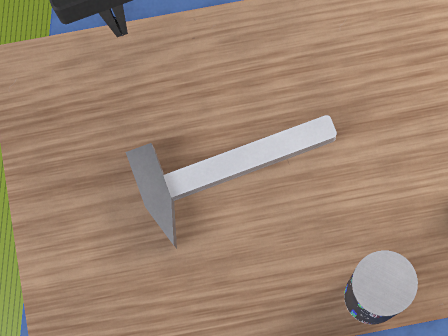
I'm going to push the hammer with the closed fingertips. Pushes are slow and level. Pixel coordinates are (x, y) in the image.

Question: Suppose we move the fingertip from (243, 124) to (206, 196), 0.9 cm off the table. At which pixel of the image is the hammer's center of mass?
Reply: (164, 185)

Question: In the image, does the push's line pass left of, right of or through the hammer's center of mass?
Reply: Right of it

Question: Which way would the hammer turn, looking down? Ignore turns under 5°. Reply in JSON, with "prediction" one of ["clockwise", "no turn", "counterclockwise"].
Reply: {"prediction": "clockwise"}
